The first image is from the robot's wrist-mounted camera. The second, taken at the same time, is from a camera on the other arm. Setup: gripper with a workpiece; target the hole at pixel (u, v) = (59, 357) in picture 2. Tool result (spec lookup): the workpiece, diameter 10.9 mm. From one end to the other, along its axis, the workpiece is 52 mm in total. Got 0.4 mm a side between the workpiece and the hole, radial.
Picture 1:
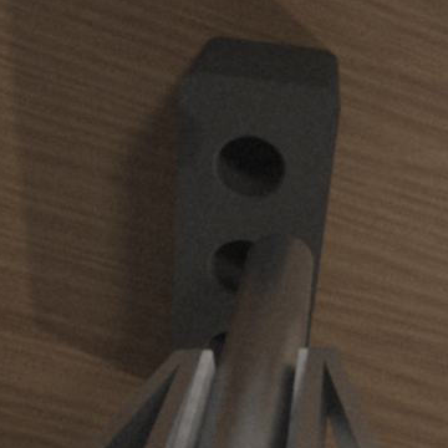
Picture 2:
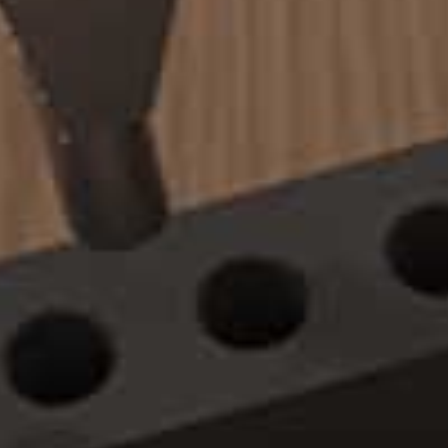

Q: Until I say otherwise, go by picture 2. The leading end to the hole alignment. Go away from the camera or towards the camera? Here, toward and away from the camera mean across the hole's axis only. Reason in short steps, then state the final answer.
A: Picture 2: leading end at [117, 208], hole at [59, 357]
Picture 1: leading end at [280, 262], hole at [249, 168]
Let g be the gap along the axis, d the offset away from picture 2's camera, and s the offset to the right in picture 2
s ≈ 10.2 mm
In picture 2 it looks 12.6 mm out along the axis: 0.58 g + 0.82 d - 0.03 s = 12.6
In picture 1 it looks 8.5 mm across the axis (right is positive): 0.99 d + 0.15 s = 8.5
Solving: g = 12.3 mm, d = 7.0 mm
=> towards
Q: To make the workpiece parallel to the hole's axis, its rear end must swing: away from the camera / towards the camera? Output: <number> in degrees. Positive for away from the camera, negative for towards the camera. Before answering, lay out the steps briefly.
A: If it were straight, the workpiece would be seen about 38° from end-on
It's seen about 36° from end-on
Its rear end leans 38 - 36 = 2° towards the camera, so its leading end points away from the camera
=> 2
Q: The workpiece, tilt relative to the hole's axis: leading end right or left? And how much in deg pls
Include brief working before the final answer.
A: Leading end at [117, 208]
10 mm back along its center line: [101, 150]
If it were straight, that would be at [100, 147]
The difference has a component of 0.5 px right
At about 10.22 px/mm, that's 0.5 / 10.22 = 0.0 mm
Its rear end leans asin(0.0 / 10) = 0° that way
=> 0°
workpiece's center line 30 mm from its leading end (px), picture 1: [254, 401]
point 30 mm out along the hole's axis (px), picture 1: [224, 269]
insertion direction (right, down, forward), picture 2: [0.02, 0.49, 0.87]
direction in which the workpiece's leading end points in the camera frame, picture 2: [0.01, 0.46, 0.89]
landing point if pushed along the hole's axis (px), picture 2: [137, 278]
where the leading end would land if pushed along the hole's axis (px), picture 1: [284, 222]
